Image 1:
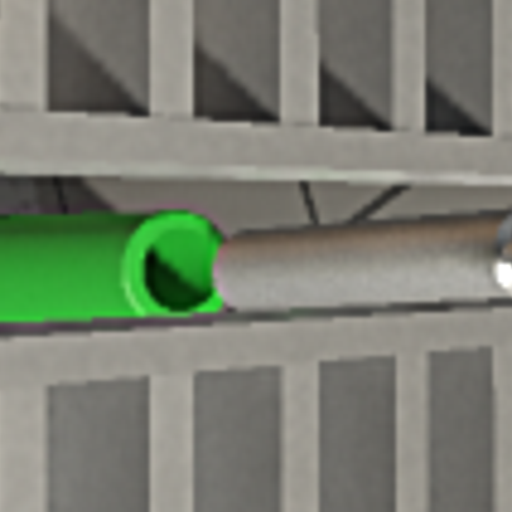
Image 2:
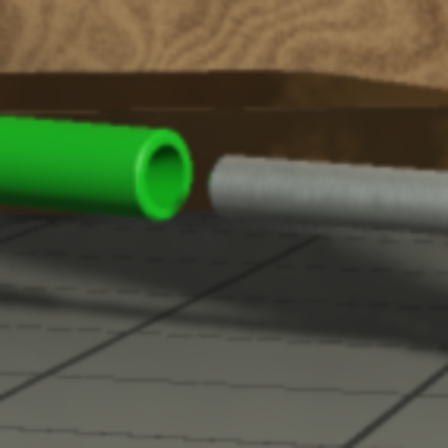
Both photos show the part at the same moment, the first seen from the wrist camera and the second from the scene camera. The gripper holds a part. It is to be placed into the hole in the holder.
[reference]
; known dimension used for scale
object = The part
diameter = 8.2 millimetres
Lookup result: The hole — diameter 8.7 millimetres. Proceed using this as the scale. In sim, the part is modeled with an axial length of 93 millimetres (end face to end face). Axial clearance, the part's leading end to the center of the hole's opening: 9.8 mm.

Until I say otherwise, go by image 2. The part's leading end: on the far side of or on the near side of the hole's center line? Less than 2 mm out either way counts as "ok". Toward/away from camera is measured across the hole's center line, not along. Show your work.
Image 2: leading end at (222, 186), hole at (165, 175)
Image 1: leading end at (245, 271), hole at (181, 270)
Let g be the gap along the axis, d the offset away from image 2's camera, and s the offset downward in image 2
s ≈ 0.7 mm
In image 2 it looks 7.7 mm out along the axis: 0.8 g + 0.61 d = 7.7
In image 1 it looks 0.1 mm across the axis (down is positive): -1.0 d + 0.08 s = 0.1
Solving: g = 9.7 mm, d = 0.0 mm
Final answer: ok

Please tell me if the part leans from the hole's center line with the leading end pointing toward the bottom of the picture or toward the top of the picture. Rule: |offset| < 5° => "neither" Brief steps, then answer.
Leading end at (222, 186)
30 mm back along its center line: (412, 201)
If it were straight, that would be at (407, 203)
The difference has a component of 2.6 px toward the top of the picture
At about 7.71 px/mm, that's 2.6 / 7.71 = 0.3 mm
Its rear end leans asin(0.3 / 30) = 1° that way, so its leading end points toward the bottom of the picture
Final answer: neither

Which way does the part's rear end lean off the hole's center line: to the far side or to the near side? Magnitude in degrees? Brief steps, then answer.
If it were straight, the part would be seen about 53° from end-on
It's seen about 55° from end-on
Its rear end leans 55 - 53 = 2° to the far side, so its leading end points to the near side
Final answer: far side, 2°
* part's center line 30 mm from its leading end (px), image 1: (446, 259)
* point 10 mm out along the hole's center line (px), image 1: (241, 270)
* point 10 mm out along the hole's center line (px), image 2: (224, 181)
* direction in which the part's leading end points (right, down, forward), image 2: [-0.81, -0.06, 0.59]
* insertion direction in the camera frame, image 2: [-0.79, -0.07, 0.61]
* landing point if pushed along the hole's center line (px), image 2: (164, 180)
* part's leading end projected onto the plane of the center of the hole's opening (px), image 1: (188, 271)
